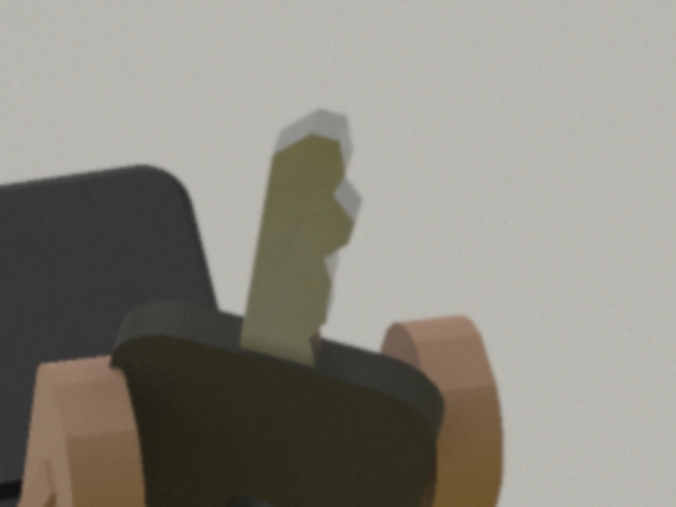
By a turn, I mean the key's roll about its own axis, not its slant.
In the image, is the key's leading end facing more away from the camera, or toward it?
Toward
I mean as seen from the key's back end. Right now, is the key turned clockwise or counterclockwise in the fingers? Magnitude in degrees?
Counterclockwise, 27 degrees
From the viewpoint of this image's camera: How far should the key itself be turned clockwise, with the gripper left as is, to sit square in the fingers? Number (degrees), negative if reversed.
-27
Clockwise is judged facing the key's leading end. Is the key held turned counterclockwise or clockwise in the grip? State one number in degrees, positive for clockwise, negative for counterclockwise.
+27
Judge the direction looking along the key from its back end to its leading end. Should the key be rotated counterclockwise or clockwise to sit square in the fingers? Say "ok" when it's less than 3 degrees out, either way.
Clockwise
